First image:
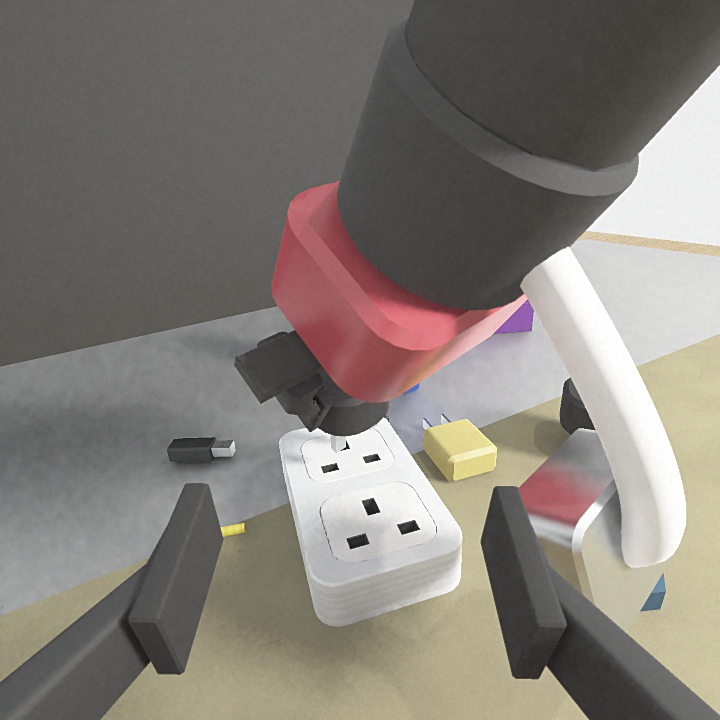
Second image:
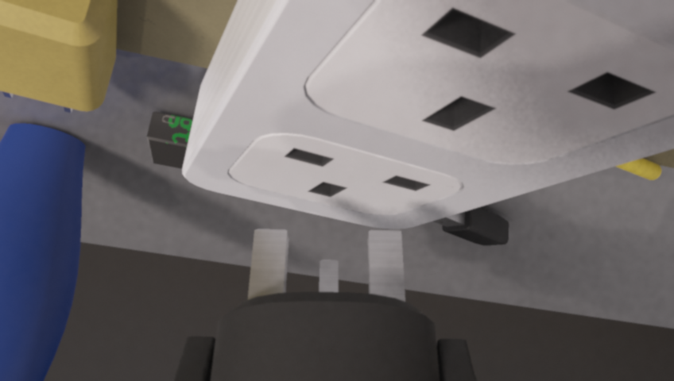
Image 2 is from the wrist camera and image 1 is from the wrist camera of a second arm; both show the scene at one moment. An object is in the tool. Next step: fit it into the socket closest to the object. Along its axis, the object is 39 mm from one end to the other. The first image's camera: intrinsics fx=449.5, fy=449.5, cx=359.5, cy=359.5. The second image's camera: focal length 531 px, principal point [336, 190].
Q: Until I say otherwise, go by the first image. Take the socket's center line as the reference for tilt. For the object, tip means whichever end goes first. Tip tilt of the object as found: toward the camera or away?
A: As found, the tip is tilted 14.4° away from the camera.
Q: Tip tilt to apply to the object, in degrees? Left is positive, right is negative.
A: -2.6°
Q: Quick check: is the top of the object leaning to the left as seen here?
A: No.
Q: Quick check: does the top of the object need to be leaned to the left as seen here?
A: Yes.
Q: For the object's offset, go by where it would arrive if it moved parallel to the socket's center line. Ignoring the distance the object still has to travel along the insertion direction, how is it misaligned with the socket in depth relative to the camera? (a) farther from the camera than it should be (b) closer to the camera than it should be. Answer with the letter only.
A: a
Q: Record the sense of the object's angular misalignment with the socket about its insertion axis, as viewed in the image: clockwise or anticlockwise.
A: anticlockwise
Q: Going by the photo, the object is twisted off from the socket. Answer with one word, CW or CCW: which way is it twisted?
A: CCW
